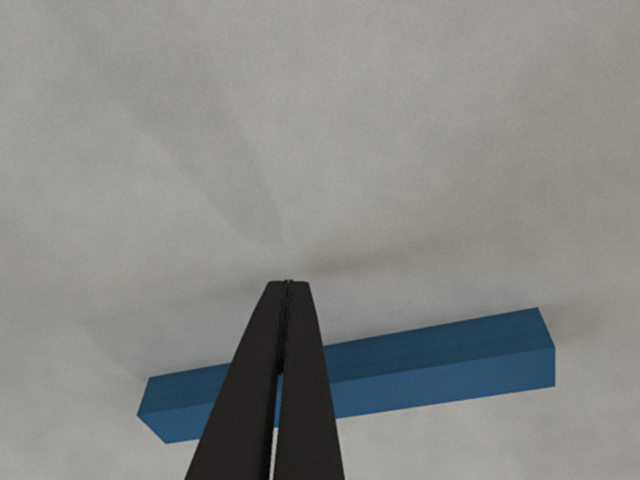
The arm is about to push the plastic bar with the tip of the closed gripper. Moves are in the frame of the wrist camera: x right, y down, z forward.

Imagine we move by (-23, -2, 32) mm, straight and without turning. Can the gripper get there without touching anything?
No
